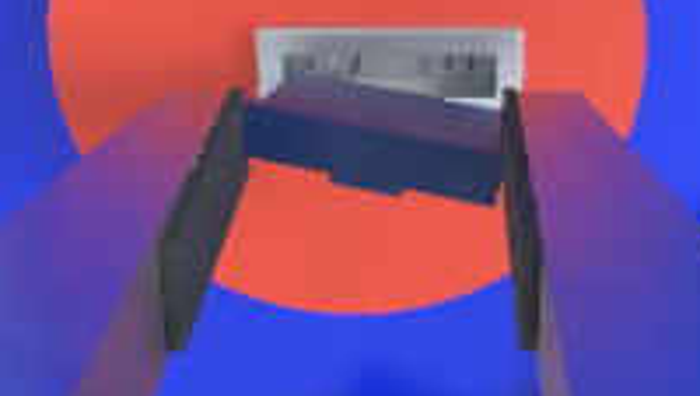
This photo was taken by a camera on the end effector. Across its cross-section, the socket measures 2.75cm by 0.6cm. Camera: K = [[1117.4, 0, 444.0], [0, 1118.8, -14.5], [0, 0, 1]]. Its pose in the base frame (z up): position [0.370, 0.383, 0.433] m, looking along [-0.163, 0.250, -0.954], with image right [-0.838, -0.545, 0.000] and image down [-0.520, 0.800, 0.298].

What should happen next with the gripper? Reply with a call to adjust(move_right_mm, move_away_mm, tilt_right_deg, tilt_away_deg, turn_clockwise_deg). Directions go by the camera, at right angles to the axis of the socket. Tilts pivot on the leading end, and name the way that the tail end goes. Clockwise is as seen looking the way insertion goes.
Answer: adjust(-1.5, -1.4, 9, 7, -9)
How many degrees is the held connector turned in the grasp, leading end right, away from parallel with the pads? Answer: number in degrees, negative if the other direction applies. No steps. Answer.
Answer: 8
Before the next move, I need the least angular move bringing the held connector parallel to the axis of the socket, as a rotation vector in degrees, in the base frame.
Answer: [-2, -11, 0]
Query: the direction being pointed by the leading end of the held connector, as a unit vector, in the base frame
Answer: [-0.18, 0.04, -0.98]
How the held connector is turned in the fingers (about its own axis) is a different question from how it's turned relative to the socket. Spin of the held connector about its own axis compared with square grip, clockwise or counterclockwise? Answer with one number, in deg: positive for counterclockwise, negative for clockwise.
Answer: -9
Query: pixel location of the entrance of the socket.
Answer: (389, 76)
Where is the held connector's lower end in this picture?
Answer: (397, 111)
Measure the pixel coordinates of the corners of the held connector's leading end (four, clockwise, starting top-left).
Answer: (293, 68), (510, 111), (502, 154), (287, 111)
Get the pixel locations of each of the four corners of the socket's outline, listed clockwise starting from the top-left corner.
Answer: (280, 54), (497, 54), (496, 98), (282, 98)
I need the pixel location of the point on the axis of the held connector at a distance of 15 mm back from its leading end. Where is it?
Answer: (372, 149)
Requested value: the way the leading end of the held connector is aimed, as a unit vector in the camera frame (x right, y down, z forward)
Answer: [0.13, -0.17, 0.98]
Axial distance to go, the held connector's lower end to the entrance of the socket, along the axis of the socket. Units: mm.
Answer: 7.2 mm
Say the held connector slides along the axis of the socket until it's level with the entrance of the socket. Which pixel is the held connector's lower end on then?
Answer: (399, 88)
